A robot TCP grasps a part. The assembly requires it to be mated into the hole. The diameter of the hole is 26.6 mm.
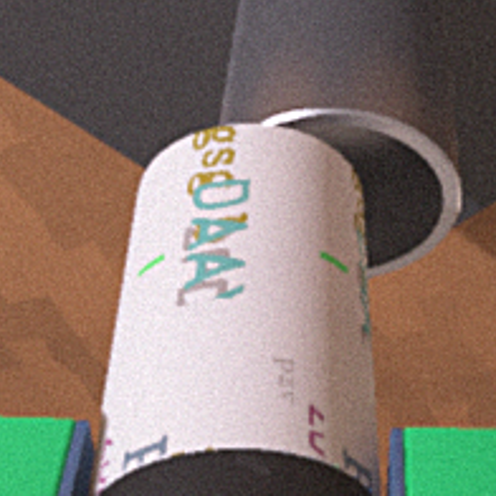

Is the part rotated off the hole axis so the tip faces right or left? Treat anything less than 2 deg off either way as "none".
left
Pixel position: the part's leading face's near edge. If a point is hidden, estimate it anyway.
(254,121)
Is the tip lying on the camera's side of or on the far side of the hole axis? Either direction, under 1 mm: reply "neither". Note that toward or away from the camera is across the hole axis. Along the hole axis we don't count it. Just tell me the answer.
camera's side
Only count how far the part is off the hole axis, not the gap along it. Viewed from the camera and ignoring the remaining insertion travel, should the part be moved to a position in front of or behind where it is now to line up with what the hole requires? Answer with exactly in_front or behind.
behind
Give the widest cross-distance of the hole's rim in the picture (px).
218 px
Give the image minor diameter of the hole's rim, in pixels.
146 px
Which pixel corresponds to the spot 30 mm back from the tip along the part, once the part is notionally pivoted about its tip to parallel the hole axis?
(219,460)
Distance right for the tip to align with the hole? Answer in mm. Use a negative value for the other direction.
+9.9
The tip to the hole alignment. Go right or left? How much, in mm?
right, 9.9 mm
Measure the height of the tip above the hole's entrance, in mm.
3.2 mm
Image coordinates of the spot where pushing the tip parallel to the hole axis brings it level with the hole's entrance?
(253,179)
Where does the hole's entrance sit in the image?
(334,202)
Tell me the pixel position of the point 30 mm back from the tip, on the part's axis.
(238,460)
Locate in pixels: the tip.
(251,201)
